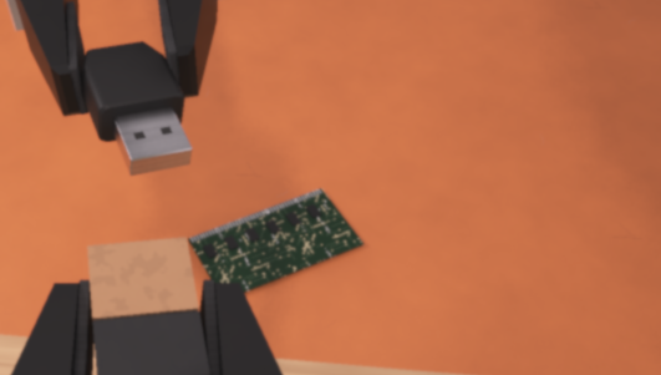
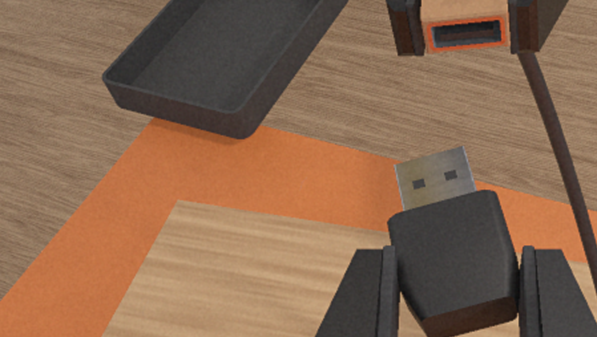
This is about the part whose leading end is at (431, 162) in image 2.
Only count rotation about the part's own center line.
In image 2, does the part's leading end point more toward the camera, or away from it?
away
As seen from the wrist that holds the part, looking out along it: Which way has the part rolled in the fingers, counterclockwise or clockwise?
counterclockwise
